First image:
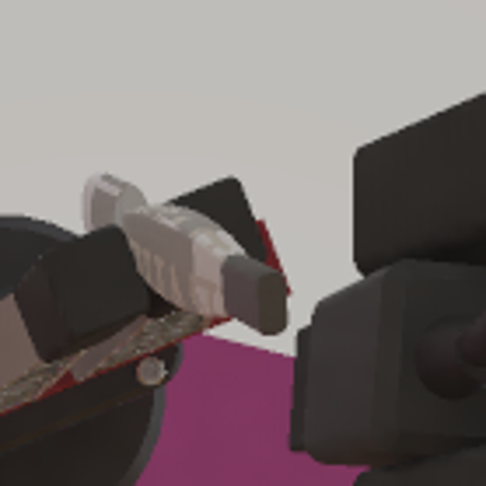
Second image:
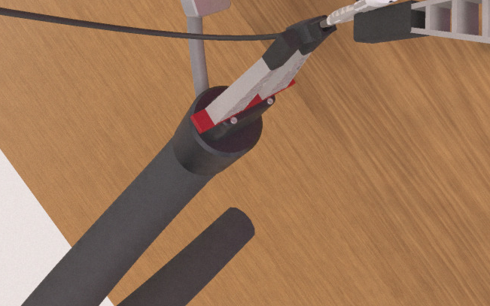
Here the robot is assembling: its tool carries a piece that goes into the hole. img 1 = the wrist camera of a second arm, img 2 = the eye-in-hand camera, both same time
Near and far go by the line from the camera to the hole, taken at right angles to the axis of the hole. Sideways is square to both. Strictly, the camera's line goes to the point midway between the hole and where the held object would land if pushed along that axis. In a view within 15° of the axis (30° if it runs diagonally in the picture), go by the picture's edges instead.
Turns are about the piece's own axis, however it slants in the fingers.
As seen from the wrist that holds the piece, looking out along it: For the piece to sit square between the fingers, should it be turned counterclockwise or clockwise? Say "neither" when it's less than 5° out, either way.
clockwise
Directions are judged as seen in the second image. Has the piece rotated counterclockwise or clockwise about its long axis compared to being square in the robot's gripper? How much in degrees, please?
12° counterclockwise
